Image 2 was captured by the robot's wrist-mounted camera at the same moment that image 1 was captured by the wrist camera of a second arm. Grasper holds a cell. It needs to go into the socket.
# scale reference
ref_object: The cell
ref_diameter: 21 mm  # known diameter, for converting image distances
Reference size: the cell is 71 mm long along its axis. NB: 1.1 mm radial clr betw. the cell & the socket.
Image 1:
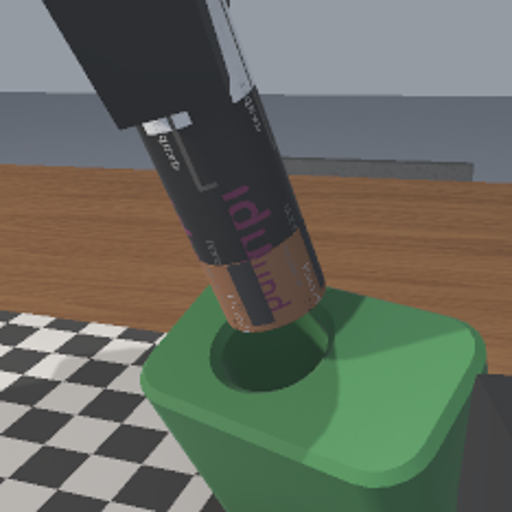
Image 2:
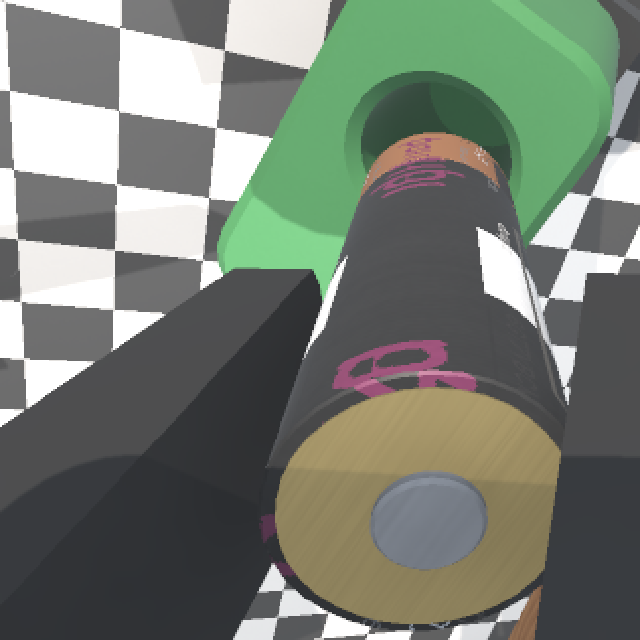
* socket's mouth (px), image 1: (271, 341)
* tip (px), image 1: (276, 301)
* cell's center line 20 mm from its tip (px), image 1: (239, 211)
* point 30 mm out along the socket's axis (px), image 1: (222, 227)
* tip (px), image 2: (438, 204)
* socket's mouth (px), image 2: (433, 161)
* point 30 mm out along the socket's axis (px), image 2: (375, 239)
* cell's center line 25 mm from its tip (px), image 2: (436, 266)
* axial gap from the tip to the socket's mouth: 0.0085 m
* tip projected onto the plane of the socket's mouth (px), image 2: (450, 185)
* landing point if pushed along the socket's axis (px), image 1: (288, 330)

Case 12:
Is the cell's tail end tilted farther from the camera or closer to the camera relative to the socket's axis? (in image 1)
farther

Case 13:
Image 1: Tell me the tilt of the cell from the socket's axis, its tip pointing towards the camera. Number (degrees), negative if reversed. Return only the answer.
+13

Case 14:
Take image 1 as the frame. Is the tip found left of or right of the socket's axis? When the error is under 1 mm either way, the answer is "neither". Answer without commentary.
right

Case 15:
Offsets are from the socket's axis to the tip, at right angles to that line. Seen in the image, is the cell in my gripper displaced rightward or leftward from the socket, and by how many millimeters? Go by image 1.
Rightward, 4.1 mm

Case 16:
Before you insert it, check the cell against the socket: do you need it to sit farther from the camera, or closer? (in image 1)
Closer

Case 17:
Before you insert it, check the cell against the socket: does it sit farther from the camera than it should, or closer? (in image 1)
Farther

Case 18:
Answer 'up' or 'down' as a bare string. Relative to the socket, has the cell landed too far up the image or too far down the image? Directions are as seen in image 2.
down

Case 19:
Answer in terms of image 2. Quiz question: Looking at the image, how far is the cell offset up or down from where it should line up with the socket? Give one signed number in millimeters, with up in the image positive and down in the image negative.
-3.7 mm
